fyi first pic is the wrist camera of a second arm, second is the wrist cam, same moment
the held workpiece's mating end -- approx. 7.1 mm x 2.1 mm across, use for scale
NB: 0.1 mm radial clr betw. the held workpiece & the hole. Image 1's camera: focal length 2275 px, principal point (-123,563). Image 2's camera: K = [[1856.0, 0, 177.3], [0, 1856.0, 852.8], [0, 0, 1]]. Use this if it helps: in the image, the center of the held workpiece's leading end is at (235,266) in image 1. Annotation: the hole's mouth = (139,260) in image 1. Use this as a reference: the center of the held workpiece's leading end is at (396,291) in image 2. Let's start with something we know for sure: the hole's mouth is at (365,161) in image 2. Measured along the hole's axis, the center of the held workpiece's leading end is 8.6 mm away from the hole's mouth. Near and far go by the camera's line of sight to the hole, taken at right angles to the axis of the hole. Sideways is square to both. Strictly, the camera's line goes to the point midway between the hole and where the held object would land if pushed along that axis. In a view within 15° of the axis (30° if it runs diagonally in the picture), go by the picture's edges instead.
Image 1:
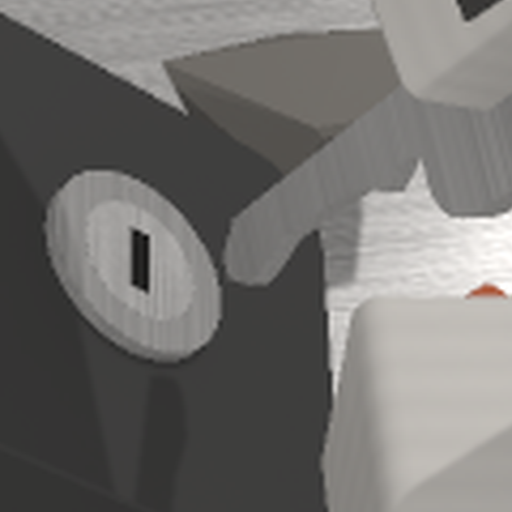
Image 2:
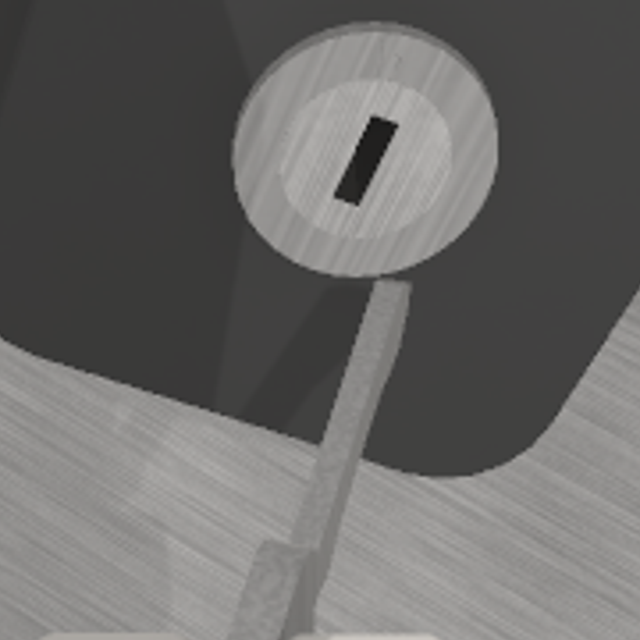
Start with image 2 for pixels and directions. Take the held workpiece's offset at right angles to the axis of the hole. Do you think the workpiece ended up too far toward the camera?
No
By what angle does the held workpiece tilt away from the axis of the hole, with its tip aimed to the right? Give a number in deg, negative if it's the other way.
17
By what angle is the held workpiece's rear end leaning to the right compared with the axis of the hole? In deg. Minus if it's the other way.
-17
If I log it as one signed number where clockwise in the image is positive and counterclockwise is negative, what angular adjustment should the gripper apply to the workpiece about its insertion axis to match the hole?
22°
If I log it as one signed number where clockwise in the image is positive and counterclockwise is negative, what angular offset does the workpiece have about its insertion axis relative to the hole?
-22°
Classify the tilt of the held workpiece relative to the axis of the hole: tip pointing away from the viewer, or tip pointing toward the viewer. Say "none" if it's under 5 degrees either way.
toward
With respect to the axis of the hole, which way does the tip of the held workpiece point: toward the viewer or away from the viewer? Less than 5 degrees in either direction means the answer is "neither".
toward
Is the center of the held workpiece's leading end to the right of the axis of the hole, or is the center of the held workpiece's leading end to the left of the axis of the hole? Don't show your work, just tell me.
right
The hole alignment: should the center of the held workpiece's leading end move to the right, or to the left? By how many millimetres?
left, 1.4 mm
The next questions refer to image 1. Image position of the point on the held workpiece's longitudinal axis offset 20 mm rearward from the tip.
(353,177)
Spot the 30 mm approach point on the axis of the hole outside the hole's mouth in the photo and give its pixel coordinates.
(363,77)
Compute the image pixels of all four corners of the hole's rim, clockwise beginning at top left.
(129,226), (148,235), (149,294), (130,285)
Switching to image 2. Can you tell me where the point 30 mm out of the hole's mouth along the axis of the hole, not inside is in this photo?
(387,404)
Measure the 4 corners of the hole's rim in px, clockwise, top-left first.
(371,113), (399,124), (358,206), (331,197)
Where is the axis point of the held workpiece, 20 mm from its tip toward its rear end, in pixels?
(332,488)
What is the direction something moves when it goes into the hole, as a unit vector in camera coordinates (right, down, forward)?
[0.01, -0.77, 0.64]
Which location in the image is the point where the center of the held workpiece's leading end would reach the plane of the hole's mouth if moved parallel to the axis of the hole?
(389,227)
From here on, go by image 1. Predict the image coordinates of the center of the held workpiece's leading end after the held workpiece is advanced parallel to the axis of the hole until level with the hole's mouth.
(174,314)
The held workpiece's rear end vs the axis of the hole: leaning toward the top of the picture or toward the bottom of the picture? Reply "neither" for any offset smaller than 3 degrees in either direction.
neither
